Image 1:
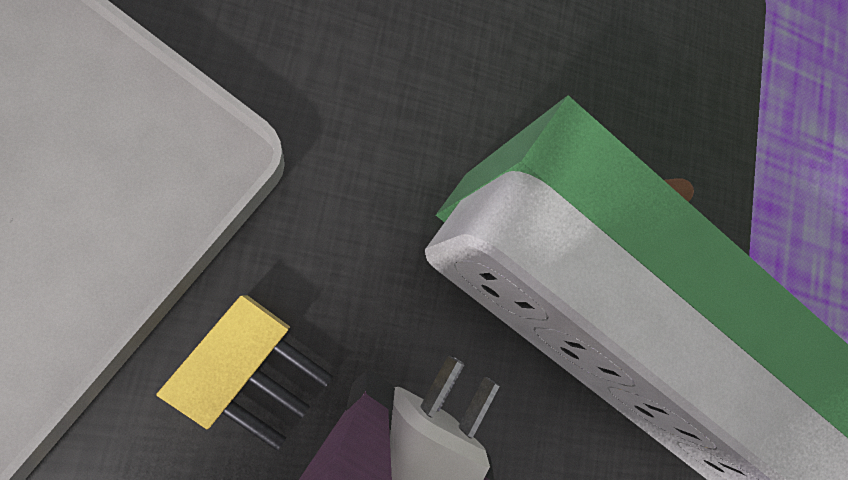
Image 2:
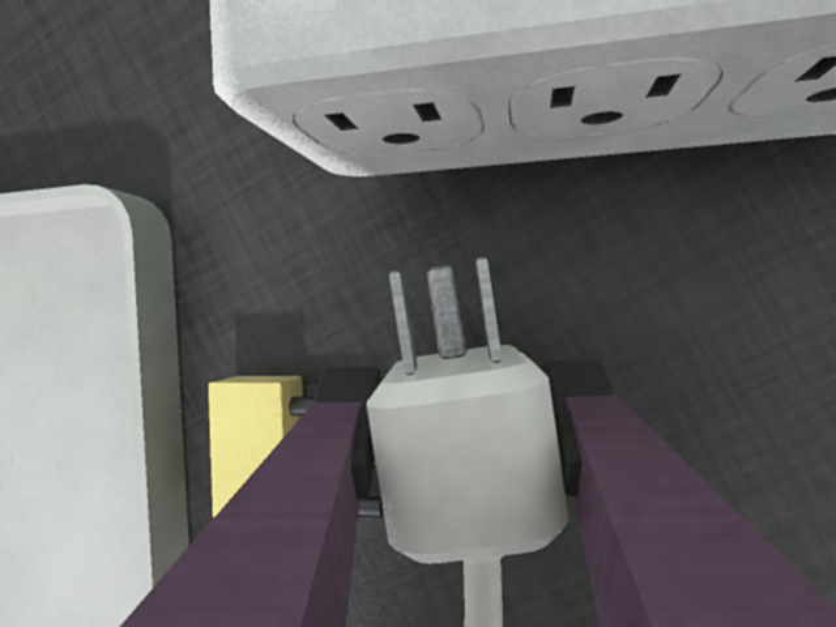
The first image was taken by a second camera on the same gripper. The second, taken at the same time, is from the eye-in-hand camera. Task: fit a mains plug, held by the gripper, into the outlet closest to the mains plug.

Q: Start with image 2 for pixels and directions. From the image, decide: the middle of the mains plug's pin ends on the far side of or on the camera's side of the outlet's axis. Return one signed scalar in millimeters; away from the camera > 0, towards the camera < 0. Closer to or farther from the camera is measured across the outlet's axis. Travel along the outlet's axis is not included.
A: 3.4
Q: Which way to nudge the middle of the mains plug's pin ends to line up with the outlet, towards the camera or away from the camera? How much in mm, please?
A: 3.4 mm towards
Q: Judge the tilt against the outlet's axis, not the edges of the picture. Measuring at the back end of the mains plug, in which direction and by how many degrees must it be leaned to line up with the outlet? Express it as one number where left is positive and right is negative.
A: +6°
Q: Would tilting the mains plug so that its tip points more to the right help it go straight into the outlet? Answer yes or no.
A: yes
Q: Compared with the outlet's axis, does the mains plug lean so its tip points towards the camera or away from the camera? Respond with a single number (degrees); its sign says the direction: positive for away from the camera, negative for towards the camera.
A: -2
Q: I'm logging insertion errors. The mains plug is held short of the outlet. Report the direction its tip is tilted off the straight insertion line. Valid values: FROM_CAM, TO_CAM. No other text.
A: TO_CAM
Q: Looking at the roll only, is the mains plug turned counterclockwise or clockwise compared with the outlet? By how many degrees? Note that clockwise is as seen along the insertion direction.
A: 7° clockwise
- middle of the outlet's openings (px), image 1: (498, 291)
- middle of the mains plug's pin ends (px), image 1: (466, 364)
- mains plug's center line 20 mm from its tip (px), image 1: (429, 431)
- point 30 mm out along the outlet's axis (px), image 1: (436, 384)
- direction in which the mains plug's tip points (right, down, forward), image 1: [0.50, -0.85, 0.18]
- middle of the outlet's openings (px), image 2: (392, 128)
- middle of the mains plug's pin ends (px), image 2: (438, 266)
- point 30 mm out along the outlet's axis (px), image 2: (401, 325)
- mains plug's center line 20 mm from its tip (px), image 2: (457, 390)
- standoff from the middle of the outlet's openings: 21.0 mm
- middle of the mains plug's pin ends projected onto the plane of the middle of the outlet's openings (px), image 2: (433, 132)
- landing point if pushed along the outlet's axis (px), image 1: (506, 302)
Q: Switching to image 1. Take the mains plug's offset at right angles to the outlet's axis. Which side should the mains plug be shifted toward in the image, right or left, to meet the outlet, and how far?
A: Left, 3.6 mm
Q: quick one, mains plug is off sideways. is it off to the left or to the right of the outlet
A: to the right
